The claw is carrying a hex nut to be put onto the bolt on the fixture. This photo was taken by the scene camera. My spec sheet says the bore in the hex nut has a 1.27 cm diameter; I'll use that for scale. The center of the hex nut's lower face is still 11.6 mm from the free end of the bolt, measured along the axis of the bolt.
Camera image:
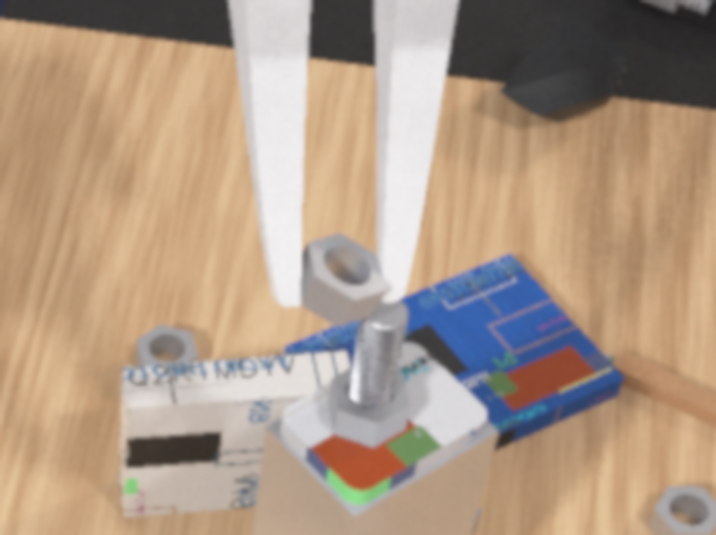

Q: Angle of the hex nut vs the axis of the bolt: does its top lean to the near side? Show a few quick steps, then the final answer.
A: Lower end at (329,293)
10 mm back along its center line: (347,266)
If it were straight, that would be at (333,265)
The difference has a component of 2.3 px to the far side
At about 2.99 px/mm, that's 2.3 / 2.99 = 0.8 mm
Its top leans asin(0.8 / 10) = 5° that way, so its lower end points to the near side
=> No

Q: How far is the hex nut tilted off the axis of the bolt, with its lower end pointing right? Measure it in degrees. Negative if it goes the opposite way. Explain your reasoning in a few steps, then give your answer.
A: Lower end at (329,293)
10 mm back along its center line: (347,266)
If it were straight, that would be at (333,265)
The difference has a component of 13.4 px right
At about 4.17 px/mm, that's 13.4 / 4.17 = 3.2 mm
Its top leans asin(3.2 / 10) = 19° that way, so its lower end points left
=> -19

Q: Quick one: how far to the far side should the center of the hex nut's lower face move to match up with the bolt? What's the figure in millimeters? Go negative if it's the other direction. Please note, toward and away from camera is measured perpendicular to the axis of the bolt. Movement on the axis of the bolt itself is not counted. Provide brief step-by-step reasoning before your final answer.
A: Lower end at (329,293), bolt at (385,310)
Gap along the axis ≈ 11.6 mm
Pushed straight on, it lands at (324,326)
Its miss has a component of 24.1 px to the near side
Scale that way ≈ 2.93 px/mm
Offset = 24.1 / 2.93 = 8.2 mm
=> 8.2

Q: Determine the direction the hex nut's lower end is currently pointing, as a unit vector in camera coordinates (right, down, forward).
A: [-0.34, 0.56, 0.76]

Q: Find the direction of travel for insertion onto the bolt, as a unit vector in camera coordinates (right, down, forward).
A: [-0.01, 0.58, 0.81]
